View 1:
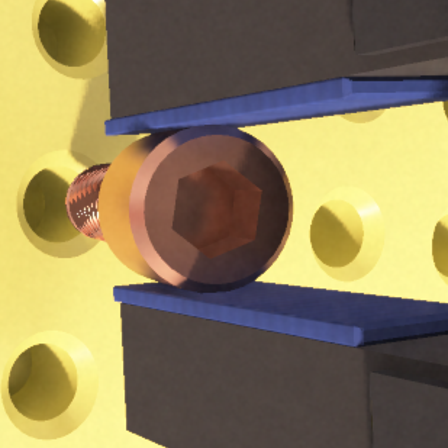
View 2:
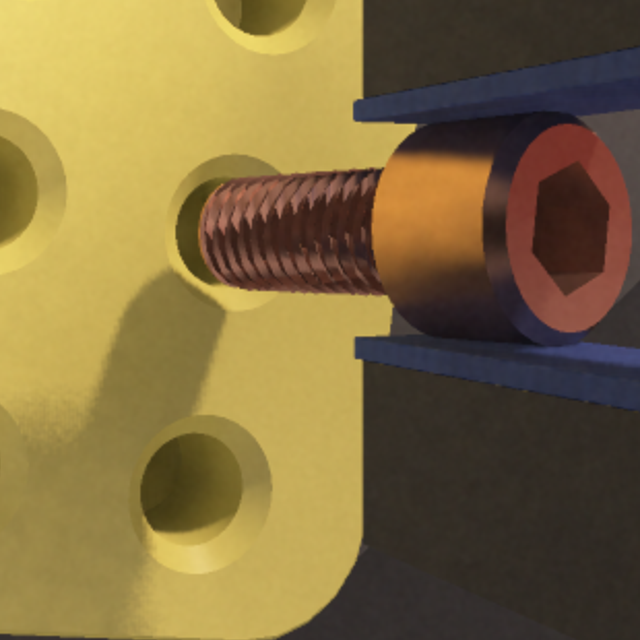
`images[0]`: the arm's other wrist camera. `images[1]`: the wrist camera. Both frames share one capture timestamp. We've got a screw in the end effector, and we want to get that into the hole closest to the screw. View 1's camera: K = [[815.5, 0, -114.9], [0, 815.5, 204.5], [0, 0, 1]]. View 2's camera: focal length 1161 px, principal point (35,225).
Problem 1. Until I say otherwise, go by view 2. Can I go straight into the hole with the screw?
Not yet. Tilt the screw's tail end 13.9 degrees toward the camera, pivoting on its tip. Move the screw 2.4 mm away from the camera. Then push it straight in.
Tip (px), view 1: (101,202)
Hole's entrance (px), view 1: (65,204)
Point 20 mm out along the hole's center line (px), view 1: (157,203)
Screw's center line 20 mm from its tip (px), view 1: (164,206)
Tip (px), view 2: (238,233)
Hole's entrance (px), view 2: (236,232)
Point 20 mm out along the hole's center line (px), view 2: (361,233)
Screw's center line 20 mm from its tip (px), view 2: (423,230)
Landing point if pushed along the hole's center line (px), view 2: (212,233)
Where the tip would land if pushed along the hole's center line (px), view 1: (81,202)

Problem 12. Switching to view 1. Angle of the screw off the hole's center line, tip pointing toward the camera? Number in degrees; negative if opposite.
-13.8

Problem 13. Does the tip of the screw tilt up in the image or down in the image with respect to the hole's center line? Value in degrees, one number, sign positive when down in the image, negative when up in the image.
-1.5
